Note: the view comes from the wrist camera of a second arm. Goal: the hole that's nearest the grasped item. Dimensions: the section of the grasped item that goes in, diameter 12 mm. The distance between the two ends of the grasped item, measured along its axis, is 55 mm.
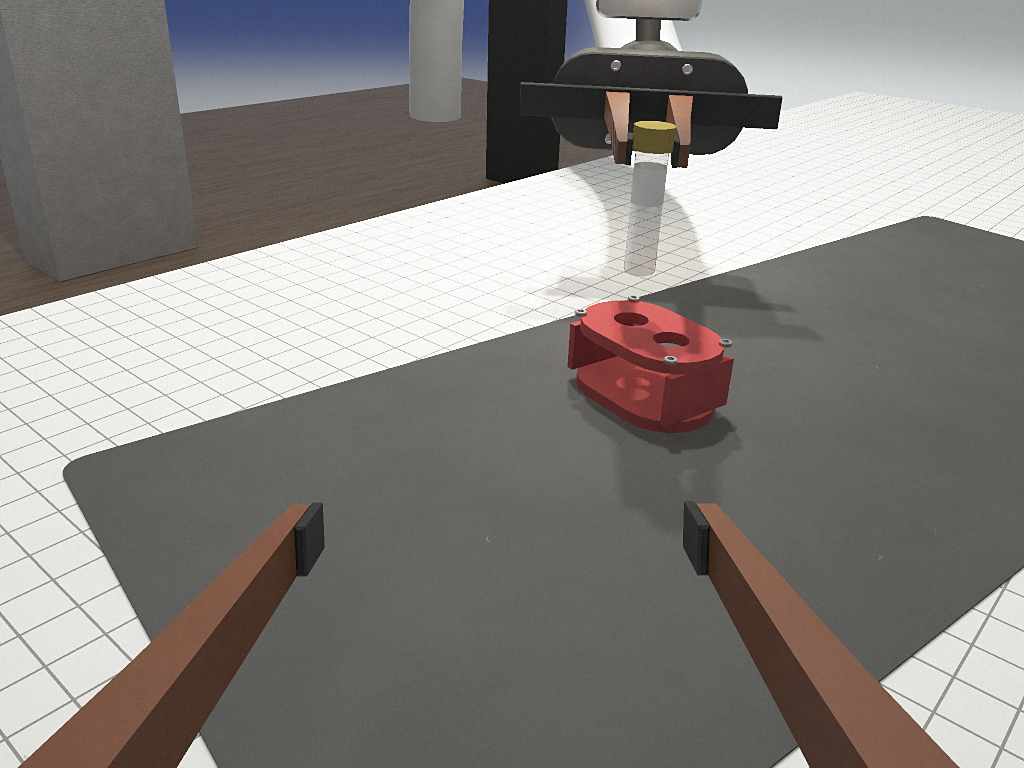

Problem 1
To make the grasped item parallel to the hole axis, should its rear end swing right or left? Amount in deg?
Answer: 0°
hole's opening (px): x=631, y=319
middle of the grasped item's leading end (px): x=639, y=271
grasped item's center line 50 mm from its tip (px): x=653, y=139
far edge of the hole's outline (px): x=631, y=312
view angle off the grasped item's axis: 70°
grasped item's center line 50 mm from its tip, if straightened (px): x=652, y=139
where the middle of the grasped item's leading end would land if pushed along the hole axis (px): x=634, y=317
